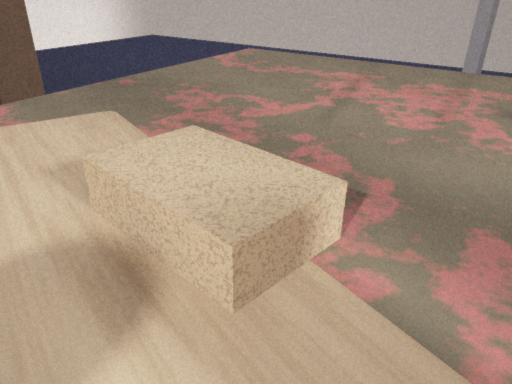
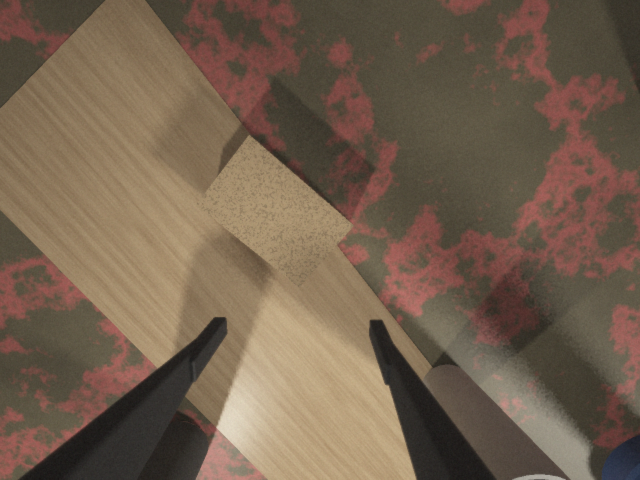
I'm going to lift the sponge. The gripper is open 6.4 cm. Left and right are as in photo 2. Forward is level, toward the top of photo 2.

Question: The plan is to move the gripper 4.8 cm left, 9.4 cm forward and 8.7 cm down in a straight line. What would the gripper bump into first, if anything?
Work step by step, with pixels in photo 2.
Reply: Path of the gripper's tip: (298, 326) to (240, 143)
Height above the table: 11.4 cm to 2.7 cm
Nothing is in the way.
Answer: Nothing
